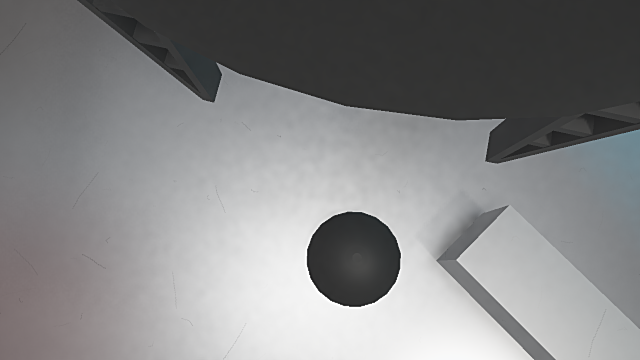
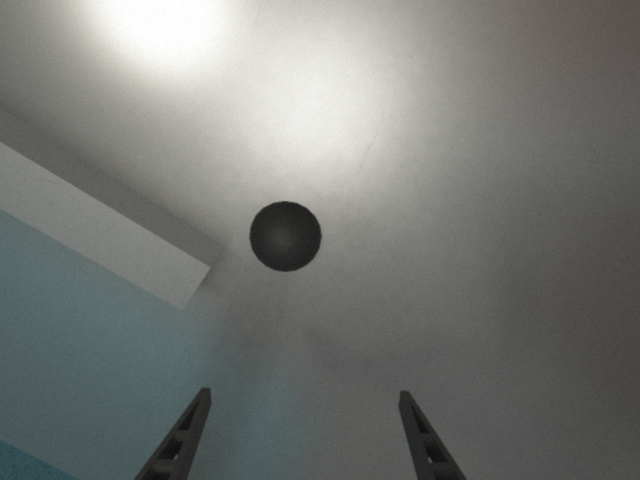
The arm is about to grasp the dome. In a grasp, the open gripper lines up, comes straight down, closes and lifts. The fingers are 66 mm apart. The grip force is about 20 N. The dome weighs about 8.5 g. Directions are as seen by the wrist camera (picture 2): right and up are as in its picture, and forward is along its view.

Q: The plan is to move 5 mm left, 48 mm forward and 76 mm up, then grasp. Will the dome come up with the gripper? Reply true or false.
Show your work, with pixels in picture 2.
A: Open fingertips: (230, 194) and (368, 198)
Their height above the table: 11 mm
Way in: clear.
Between the pads: nothing. They close 5 mm to the side of it.
Answer: false

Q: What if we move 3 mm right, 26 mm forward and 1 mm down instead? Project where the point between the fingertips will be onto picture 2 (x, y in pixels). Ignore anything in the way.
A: (315, 374)

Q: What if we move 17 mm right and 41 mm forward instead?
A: (346, 359)

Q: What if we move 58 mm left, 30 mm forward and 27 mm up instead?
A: (173, 304)
